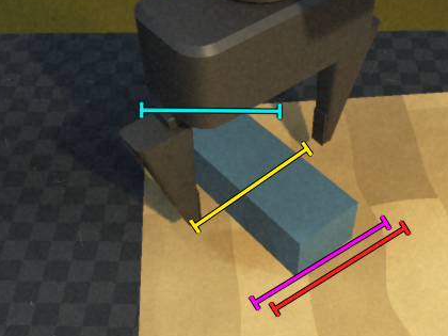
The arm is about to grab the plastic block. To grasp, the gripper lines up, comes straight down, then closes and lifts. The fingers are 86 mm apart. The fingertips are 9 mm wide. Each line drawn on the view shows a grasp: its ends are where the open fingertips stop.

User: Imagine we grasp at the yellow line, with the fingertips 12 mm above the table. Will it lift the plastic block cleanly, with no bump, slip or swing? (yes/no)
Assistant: yes
